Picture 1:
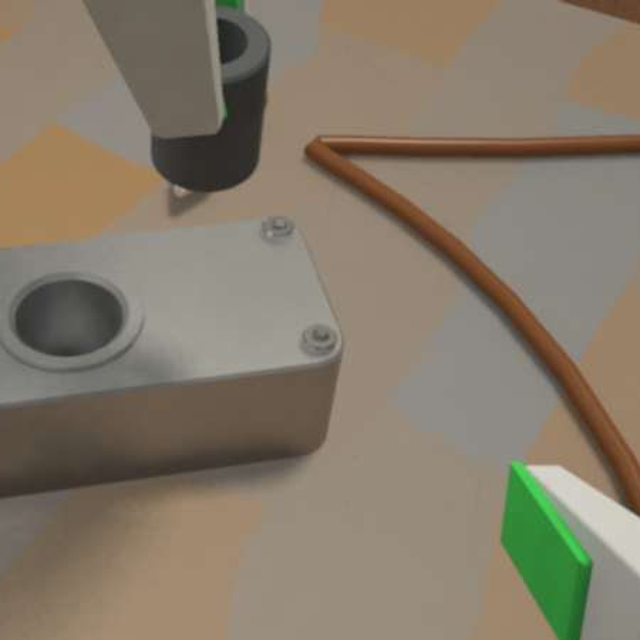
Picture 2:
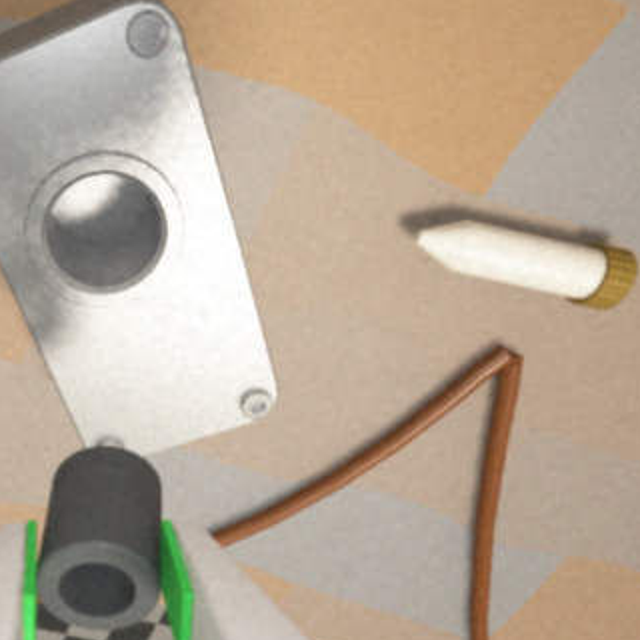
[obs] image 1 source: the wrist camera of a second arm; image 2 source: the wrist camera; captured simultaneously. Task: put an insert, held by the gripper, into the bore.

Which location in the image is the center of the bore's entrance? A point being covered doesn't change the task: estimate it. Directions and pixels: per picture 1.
[68, 312]

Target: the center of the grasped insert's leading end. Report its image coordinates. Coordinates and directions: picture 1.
[205, 153]

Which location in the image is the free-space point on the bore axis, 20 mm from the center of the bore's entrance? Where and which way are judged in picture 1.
[61, 234]

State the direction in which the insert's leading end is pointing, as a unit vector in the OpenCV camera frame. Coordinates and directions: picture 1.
[-0.01, 0.56, 0.83]

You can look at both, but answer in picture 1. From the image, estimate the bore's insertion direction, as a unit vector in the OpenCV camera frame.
[-0.01, 0.66, 0.75]

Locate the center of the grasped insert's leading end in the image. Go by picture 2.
[106, 490]

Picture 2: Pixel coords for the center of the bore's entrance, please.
[104, 235]

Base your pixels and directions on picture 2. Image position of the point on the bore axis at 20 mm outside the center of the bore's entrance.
[111, 280]

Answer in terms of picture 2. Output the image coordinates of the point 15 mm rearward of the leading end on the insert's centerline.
[100, 555]

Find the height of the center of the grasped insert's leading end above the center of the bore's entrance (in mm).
42.8

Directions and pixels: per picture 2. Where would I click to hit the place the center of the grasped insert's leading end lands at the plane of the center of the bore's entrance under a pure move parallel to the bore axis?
[94, 358]

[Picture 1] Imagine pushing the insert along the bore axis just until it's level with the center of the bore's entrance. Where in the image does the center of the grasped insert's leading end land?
[197, 336]

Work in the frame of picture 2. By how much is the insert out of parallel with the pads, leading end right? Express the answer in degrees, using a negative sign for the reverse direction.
7

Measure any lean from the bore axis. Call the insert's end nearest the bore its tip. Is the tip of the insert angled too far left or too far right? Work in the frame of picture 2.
Too far right

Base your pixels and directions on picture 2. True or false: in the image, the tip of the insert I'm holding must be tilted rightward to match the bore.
False

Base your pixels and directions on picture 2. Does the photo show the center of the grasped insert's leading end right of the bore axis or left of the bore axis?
left

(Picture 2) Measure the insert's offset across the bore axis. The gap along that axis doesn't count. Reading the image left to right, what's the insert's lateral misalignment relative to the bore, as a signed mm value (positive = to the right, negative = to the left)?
-4.5 mm

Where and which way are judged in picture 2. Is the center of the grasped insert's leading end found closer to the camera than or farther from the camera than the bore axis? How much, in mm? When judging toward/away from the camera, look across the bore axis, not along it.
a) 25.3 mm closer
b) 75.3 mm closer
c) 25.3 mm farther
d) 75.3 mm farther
c

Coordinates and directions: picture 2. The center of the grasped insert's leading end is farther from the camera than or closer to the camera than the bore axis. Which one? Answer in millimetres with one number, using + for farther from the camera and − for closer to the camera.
25.3

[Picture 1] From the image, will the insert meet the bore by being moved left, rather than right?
Yes

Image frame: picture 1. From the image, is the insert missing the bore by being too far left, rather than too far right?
No

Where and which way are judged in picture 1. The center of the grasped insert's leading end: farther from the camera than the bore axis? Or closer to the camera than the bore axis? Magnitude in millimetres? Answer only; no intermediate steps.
7.1 mm closer

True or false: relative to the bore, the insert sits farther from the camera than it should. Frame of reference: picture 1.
False
